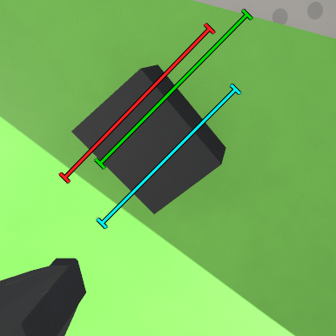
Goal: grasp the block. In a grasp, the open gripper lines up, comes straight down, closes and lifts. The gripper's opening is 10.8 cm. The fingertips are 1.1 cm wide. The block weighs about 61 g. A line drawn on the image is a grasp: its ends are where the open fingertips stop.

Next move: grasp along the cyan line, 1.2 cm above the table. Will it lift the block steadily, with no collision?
Yes.
